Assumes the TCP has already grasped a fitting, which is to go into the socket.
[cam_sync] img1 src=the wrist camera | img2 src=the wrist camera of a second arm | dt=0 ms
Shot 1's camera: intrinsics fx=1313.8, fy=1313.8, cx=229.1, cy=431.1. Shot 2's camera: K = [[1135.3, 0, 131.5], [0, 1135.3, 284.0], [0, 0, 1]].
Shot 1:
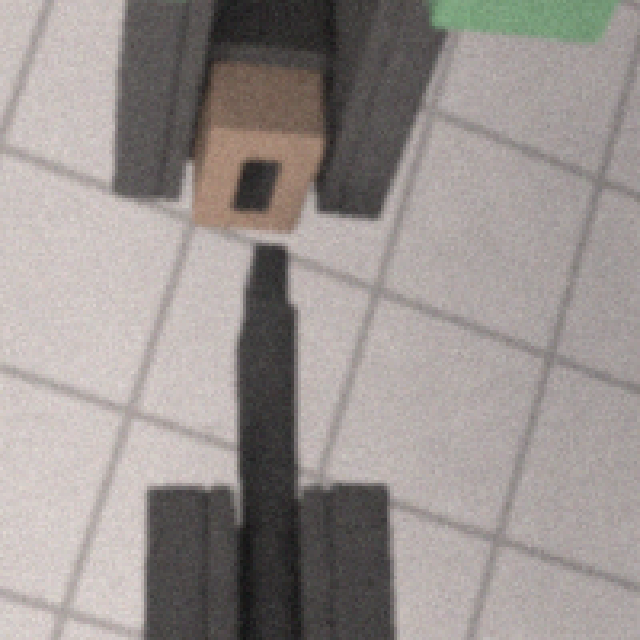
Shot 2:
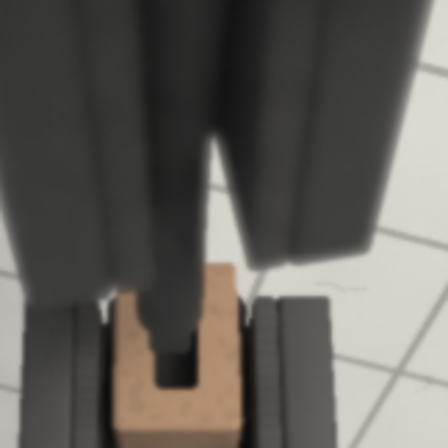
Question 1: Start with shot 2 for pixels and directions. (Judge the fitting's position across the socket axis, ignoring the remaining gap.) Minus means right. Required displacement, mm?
-0.7 mm
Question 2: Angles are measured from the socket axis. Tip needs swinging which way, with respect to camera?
Toward the camera.
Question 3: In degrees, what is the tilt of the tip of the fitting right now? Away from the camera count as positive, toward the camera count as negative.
+4°
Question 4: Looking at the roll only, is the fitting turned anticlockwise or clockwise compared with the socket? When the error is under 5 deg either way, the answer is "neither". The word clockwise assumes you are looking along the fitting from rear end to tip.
neither
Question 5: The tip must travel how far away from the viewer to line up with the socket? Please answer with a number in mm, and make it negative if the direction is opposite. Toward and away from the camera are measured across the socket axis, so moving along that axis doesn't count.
1.1
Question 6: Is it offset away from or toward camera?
Toward
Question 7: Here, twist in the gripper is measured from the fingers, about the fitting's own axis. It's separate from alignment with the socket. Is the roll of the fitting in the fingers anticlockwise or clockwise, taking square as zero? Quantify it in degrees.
Clockwise, 9 deg
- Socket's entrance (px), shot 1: (255, 186)
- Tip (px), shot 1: (265, 269)
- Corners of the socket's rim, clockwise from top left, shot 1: (243, 157), (284, 160), (267, 214), (229, 211)
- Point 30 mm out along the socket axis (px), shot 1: (257, 450)
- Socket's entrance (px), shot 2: (176, 341)
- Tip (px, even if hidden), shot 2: (168, 304)
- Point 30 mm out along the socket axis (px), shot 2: (175, 170)
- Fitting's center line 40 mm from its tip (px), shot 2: (171, 29)
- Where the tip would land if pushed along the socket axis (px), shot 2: (169, 352)
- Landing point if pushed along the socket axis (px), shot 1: (264, 180)
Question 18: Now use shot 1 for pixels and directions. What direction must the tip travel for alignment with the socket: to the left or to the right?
Left
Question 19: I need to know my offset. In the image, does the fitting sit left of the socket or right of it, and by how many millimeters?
Right of it, 0.9 mm
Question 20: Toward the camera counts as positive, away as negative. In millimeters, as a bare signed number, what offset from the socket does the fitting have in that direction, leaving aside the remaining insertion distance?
1.0
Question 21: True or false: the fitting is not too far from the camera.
True
